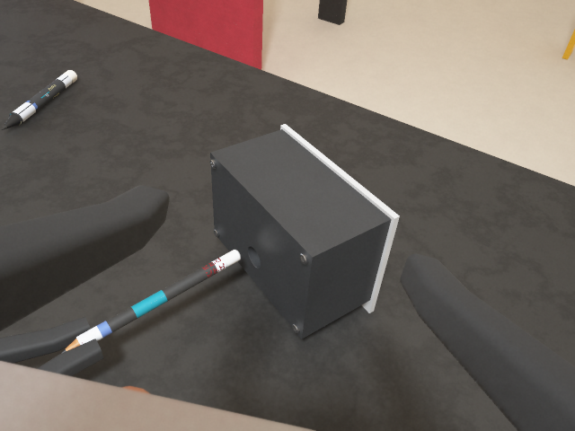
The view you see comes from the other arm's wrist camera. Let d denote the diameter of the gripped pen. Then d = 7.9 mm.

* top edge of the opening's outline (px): [249, 246]
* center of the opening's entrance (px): [254, 257]
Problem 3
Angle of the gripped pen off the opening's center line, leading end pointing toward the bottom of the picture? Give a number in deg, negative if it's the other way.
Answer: -5
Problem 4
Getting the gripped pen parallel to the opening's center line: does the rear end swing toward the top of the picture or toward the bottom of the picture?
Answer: up
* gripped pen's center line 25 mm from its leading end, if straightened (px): [203, 269]
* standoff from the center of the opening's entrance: 8.7 mm
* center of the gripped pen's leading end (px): [238, 254]
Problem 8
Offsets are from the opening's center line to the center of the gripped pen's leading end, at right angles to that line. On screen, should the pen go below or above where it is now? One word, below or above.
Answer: below
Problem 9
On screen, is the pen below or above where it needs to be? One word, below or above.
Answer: above
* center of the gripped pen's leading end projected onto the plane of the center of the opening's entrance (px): [249, 249]
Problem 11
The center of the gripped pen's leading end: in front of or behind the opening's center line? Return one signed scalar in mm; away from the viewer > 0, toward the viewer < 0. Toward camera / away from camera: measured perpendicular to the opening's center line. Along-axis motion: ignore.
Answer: 1.3
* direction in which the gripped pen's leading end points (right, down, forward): [0.78, -0.43, 0.45]
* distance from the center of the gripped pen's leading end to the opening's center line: 6.3 mm
